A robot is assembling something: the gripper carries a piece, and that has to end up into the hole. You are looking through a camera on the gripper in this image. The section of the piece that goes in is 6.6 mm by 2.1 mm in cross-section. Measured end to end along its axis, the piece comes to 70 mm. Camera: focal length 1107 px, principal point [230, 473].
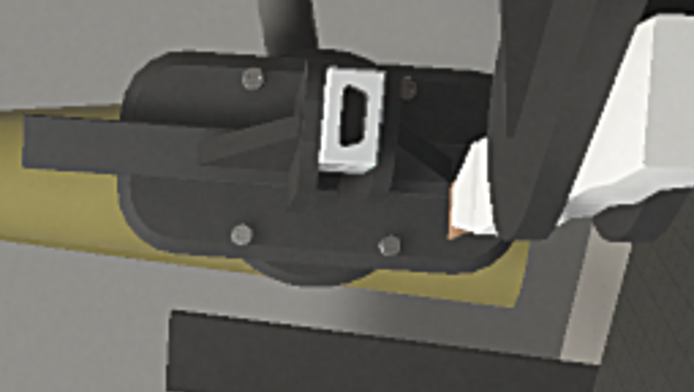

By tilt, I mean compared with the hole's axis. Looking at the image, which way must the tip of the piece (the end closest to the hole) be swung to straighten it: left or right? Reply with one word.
right

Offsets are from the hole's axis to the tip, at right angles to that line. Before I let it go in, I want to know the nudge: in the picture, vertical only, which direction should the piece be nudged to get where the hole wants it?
Up

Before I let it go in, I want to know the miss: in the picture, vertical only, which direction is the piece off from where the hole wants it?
Down

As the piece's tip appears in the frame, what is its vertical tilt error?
Tip tilted down

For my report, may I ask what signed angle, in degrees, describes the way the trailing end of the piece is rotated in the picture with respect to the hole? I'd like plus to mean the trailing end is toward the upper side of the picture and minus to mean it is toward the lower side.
+5°

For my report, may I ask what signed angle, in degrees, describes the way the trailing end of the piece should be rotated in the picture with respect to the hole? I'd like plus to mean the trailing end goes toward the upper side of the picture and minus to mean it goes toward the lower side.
-5°

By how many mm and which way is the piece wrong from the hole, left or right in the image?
11.8 mm right

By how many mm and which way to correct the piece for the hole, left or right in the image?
11.8 mm left

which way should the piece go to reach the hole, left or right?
left
